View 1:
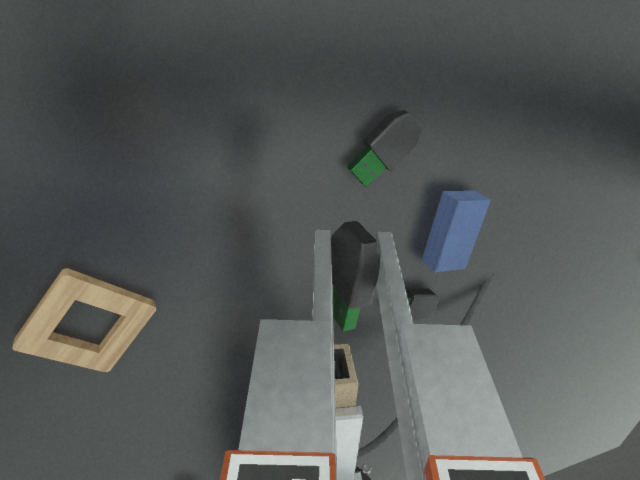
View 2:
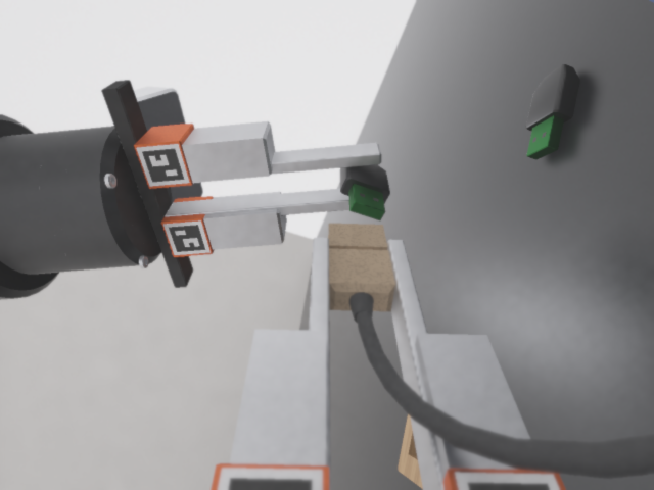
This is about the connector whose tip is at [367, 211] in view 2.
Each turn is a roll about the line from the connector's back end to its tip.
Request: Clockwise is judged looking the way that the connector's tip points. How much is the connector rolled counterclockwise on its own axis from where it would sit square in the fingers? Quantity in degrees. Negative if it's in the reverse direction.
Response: 27
